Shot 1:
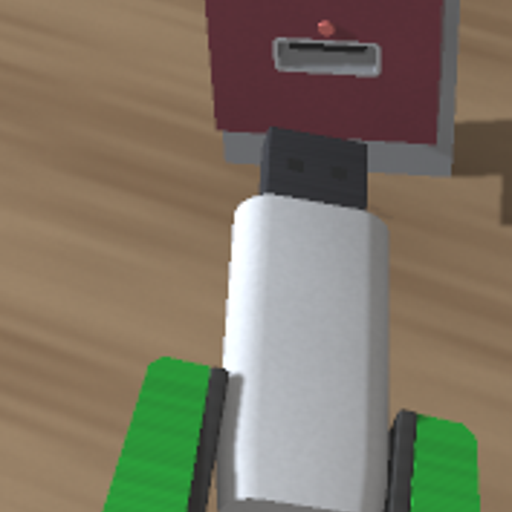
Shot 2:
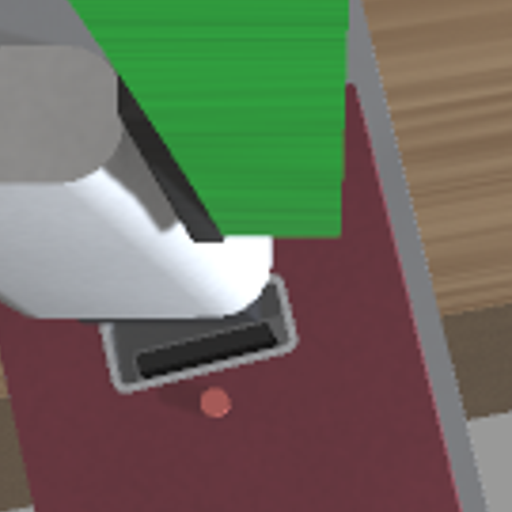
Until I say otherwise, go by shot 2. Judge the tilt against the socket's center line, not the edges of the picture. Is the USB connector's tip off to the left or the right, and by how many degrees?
The right, 4°
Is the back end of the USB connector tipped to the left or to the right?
left
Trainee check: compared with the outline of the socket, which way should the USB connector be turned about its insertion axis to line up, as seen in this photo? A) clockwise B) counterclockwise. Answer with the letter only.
B
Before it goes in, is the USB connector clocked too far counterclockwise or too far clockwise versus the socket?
clockwise
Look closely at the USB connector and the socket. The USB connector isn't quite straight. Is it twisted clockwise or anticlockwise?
clockwise
